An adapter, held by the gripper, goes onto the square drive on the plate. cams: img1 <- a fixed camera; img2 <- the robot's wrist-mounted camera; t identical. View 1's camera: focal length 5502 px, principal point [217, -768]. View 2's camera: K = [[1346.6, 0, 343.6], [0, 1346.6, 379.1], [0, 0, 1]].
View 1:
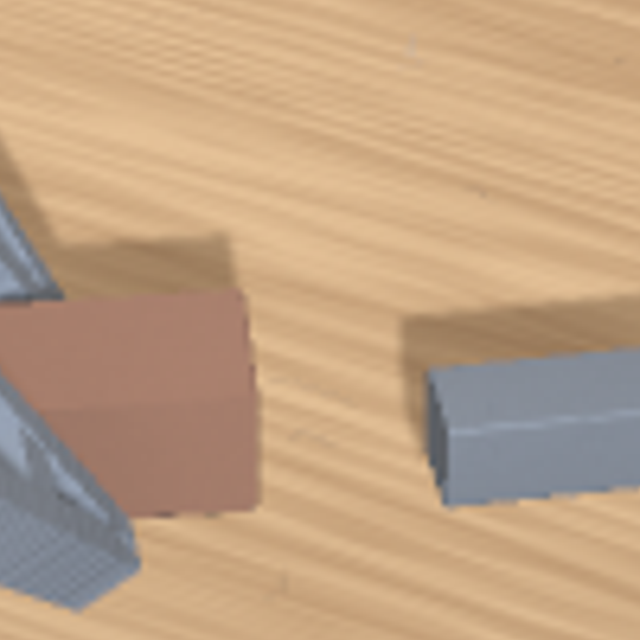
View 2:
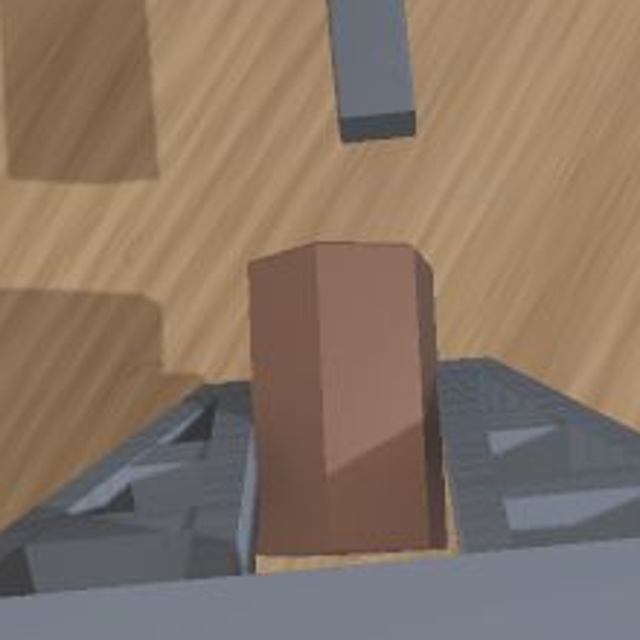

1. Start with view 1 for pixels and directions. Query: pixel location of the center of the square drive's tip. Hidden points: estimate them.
[436, 438]
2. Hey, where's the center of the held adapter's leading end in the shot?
[245, 400]
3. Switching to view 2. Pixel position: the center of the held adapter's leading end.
[341, 262]
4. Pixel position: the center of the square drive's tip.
[377, 127]
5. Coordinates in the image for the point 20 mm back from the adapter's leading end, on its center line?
[353, 511]
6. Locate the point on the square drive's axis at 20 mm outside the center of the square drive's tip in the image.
[401, 365]
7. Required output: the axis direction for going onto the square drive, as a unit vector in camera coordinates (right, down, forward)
[-0.09, -0.98, 0.15]
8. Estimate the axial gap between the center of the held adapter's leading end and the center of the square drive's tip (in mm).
11 mm
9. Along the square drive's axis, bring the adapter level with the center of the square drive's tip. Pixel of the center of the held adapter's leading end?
[328, 128]
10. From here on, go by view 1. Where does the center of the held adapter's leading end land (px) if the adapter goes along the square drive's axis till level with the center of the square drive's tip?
[423, 382]
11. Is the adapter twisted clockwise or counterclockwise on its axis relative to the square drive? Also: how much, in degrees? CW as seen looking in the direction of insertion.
clockwise, 19°
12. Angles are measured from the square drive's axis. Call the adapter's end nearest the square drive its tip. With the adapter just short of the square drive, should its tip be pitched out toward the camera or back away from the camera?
Back away from the camera
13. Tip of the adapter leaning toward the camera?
Yes
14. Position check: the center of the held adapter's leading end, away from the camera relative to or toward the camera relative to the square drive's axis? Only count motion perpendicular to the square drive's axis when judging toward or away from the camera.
away
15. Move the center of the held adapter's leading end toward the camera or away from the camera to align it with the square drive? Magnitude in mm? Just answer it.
toward, 2 mm
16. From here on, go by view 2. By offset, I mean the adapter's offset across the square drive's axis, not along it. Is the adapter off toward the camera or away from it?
toward
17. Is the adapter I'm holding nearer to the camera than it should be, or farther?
It's nearer than it should be.
